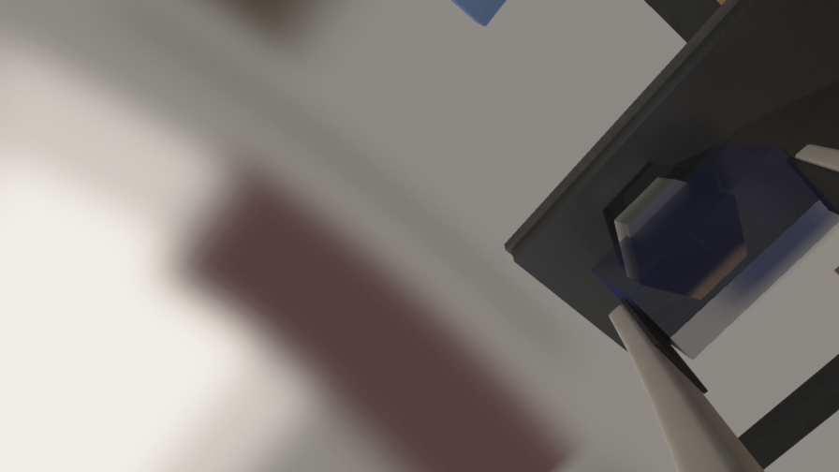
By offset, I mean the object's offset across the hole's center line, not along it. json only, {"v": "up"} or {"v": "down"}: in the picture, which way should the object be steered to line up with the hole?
{"v": "up"}

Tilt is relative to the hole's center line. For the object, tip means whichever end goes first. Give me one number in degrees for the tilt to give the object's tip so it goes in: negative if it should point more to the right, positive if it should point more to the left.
-5°

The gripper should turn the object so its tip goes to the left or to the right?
So the tip goes to the right.

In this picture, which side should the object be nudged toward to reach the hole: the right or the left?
It should be nudged toward the right.

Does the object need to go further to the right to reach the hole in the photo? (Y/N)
Y

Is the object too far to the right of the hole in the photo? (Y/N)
N

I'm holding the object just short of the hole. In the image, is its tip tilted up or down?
Down

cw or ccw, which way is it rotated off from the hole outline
cw

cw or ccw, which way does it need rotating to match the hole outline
ccw

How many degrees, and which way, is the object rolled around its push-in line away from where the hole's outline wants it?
5° clockwise.
